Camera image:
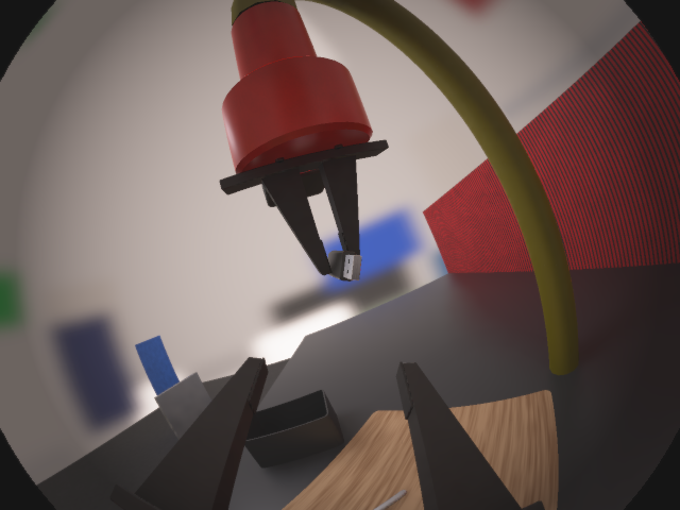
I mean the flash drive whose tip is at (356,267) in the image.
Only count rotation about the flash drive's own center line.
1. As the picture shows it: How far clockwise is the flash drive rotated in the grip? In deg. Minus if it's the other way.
25.5
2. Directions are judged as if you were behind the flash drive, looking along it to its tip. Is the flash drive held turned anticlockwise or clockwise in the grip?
Anticlockwise
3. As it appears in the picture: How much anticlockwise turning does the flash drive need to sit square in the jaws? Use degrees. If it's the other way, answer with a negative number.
25.5
